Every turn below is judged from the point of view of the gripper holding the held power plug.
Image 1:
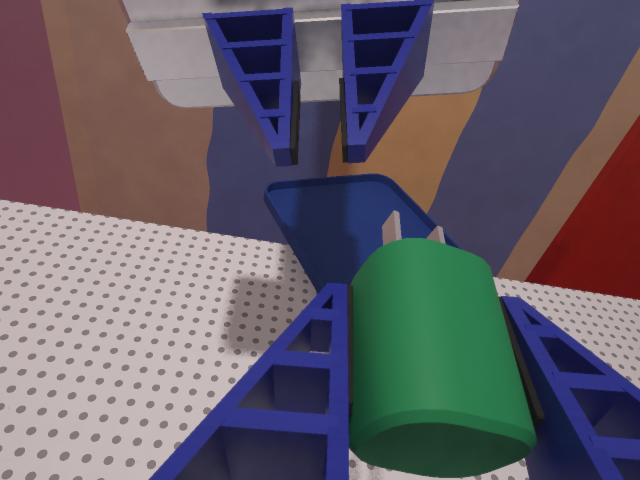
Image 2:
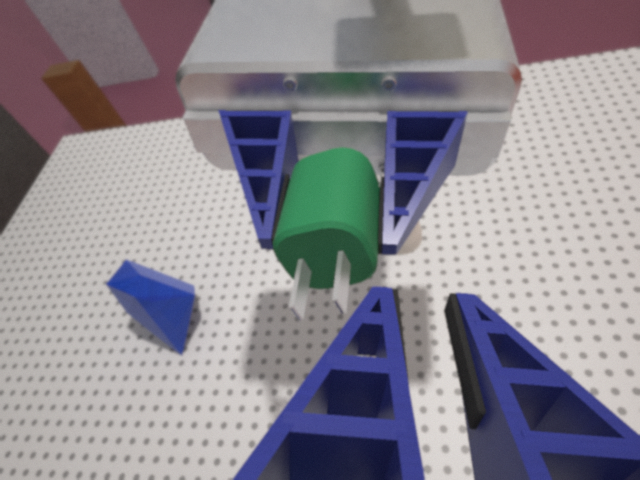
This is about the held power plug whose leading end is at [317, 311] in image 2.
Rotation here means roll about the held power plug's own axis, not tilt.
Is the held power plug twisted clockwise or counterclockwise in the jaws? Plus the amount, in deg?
clockwise, 19.5 degrees
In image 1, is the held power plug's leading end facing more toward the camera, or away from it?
away
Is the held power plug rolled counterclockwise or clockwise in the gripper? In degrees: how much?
clockwise, 19.5 degrees
